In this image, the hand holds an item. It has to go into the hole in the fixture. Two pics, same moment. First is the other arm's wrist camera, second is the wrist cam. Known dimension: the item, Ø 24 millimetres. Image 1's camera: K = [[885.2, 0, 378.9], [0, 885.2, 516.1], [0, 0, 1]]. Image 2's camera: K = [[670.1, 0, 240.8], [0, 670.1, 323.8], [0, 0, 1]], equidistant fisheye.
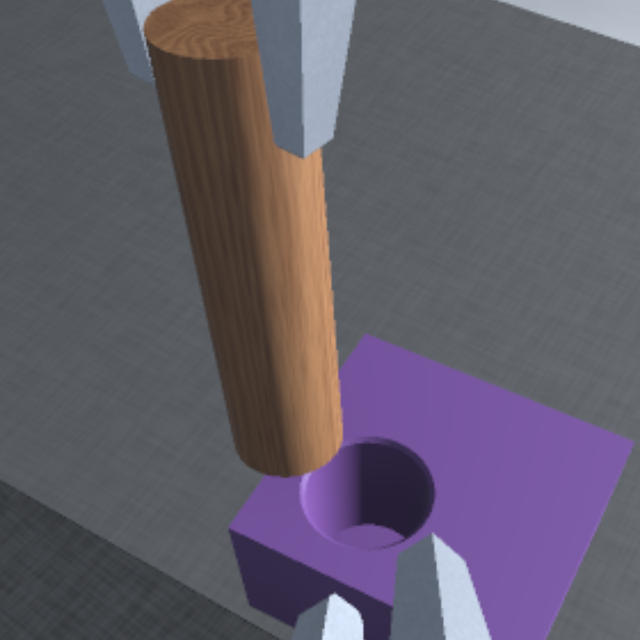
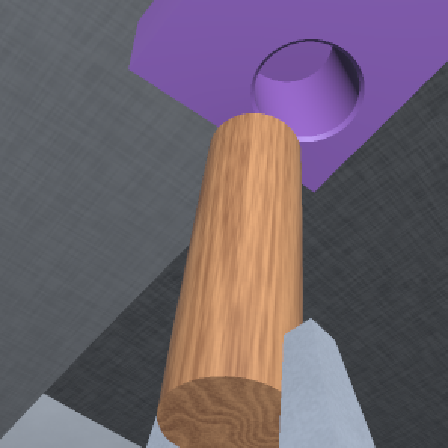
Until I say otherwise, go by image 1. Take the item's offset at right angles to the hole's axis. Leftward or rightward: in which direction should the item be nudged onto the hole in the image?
Rightward
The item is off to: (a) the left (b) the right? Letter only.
a
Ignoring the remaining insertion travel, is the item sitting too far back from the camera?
Yes.
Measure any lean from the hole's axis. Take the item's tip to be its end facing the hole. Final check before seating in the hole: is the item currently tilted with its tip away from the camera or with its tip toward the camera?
It is tilted with its tip 8° toward the camera.
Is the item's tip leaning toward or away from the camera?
It's leaning toward the camera.
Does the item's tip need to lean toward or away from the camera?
It needs to lean away from the camera.
